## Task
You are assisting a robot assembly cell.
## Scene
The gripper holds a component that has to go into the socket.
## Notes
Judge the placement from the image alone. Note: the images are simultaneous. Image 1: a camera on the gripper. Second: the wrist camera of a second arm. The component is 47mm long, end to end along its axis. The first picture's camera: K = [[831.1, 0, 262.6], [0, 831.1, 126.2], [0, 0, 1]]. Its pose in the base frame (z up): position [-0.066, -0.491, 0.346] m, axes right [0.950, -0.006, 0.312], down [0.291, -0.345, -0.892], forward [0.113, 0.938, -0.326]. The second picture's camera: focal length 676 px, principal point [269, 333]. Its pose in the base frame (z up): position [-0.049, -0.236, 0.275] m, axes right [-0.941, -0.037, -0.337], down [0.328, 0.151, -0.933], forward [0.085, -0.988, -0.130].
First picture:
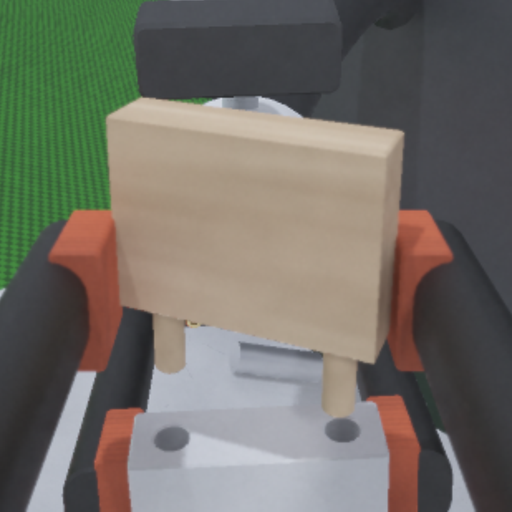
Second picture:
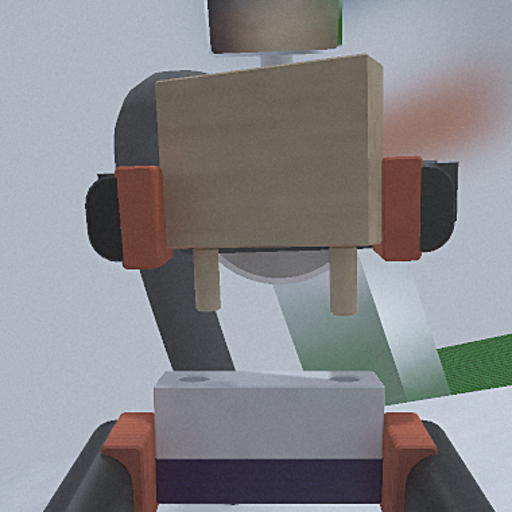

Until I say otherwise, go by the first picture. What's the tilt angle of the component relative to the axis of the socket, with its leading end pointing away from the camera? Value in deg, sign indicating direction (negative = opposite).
-1
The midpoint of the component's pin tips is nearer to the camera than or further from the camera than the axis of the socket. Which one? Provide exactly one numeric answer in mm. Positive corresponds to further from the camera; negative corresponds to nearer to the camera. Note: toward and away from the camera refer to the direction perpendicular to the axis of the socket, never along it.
-4
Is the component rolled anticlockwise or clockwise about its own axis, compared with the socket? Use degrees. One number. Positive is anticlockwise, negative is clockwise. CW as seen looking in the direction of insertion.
-24
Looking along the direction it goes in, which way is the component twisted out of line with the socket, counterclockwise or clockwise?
It's twisted 24° clockwise out of line.
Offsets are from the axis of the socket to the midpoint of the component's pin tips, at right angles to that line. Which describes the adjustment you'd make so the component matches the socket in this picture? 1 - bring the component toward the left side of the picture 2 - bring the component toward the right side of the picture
2
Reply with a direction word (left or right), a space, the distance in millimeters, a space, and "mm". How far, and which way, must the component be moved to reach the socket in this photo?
right 1 mm
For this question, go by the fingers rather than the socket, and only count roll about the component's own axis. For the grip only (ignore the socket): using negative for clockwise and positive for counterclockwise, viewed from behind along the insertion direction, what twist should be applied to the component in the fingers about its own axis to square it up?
22°
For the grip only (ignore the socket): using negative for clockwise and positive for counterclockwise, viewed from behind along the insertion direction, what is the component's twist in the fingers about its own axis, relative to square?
-22°
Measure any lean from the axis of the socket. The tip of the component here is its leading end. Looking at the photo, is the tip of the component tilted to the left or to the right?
To the left.
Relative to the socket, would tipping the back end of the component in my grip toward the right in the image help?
No
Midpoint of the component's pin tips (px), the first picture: [251, 387]
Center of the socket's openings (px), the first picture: [257, 432]
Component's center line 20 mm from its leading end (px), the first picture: [251, 282]
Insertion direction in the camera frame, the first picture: [0.03, 0.94, 0.35]
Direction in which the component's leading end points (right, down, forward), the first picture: [-0.01, 0.95, 0.33]
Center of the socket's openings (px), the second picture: [269, 378]
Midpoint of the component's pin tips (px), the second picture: [273, 312]
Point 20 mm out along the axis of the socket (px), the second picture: [269, 279]
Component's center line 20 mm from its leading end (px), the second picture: [270, 213]
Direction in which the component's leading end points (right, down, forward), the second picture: [0.03, 0.98, 0.17]
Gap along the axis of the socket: 13 mm
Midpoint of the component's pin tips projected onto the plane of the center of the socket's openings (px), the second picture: [273, 373]
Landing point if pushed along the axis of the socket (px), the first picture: [253, 449]
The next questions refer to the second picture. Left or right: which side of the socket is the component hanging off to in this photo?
right
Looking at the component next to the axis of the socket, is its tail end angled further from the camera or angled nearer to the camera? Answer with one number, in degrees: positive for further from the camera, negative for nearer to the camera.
-1
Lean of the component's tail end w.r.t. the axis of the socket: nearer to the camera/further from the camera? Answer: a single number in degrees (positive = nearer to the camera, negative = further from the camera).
1
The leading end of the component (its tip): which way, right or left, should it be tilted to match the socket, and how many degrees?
Left, 2°
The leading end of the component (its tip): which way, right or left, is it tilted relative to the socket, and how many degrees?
Right, 2°
